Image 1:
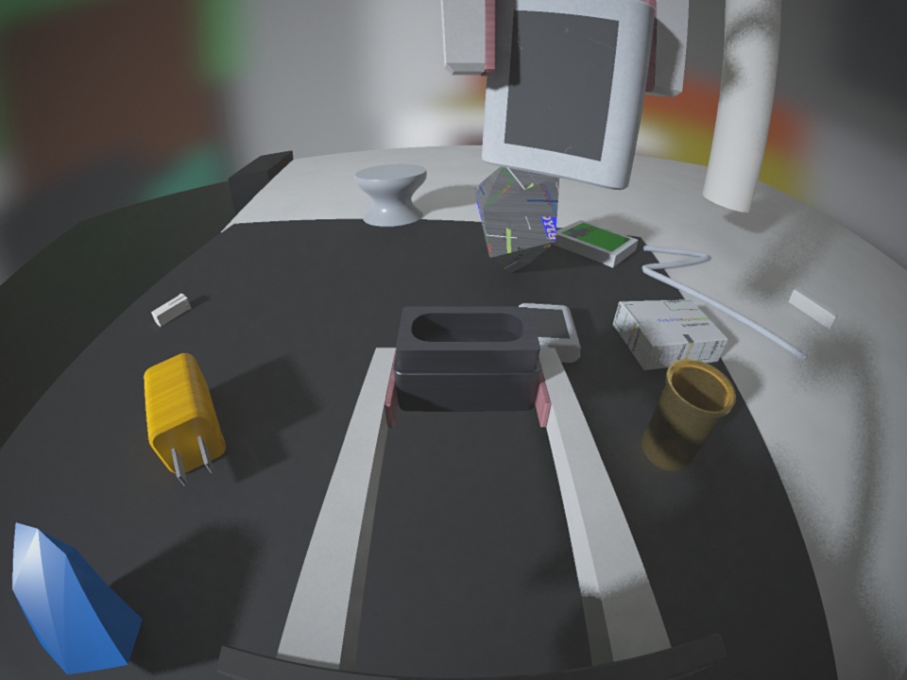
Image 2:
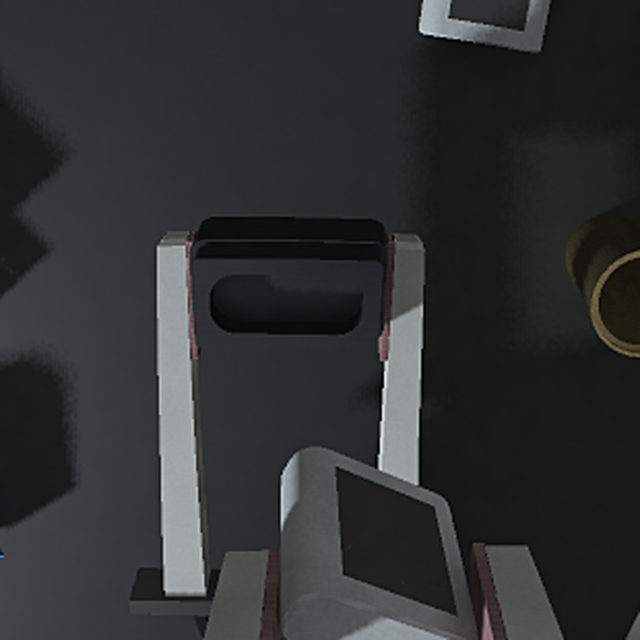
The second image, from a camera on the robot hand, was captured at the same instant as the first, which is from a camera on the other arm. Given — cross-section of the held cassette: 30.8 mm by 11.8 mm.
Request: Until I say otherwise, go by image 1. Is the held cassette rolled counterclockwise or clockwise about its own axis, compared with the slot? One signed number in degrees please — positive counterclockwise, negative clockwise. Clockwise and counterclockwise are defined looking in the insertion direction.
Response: -26

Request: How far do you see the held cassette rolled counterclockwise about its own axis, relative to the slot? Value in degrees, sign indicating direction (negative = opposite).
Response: -26

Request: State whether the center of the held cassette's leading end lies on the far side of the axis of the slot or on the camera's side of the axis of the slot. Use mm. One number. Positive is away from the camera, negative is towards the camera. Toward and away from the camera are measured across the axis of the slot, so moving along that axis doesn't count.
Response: -10.8

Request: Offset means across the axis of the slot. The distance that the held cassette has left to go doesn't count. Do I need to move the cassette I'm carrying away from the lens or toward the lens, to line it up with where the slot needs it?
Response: I need to move it away from the lens.

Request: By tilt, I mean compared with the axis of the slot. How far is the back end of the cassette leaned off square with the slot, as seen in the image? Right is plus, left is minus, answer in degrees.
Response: 2°

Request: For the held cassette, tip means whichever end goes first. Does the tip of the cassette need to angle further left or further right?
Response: Further right

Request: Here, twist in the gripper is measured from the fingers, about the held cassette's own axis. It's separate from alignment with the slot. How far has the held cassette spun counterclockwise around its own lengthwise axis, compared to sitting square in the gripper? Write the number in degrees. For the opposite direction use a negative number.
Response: -29

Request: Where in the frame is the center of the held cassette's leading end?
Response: (554, 171)

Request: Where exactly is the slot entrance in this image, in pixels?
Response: (467, 326)

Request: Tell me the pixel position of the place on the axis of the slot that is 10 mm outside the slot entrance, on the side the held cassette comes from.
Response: (468, 298)

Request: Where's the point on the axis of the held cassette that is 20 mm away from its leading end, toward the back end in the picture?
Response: (565, 76)

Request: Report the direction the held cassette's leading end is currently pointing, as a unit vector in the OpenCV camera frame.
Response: [-0.04, 0.79, 0.61]

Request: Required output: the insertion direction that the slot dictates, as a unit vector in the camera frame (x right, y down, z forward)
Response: [0.00, 0.78, 0.63]

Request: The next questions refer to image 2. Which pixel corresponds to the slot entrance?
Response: (286, 304)

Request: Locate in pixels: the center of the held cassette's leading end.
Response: (367, 495)

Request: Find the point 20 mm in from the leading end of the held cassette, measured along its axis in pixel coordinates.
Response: (375, 570)

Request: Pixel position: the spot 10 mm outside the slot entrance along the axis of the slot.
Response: (283, 324)

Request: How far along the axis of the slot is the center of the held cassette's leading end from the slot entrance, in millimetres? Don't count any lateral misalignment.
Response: 50.0 mm

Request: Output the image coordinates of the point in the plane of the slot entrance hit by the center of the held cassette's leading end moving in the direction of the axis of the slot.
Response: (360, 360)

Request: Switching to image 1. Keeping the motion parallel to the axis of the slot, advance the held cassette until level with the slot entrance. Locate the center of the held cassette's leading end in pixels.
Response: (530, 356)
